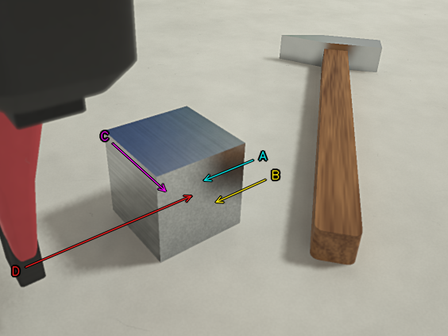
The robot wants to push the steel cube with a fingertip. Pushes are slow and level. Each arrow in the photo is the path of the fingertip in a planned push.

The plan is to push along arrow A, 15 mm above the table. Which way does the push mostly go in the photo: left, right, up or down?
left

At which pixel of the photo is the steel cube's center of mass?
(174, 178)

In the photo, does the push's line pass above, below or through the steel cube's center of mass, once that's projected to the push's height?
Through it

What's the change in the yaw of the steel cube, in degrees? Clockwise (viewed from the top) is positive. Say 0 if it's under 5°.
0
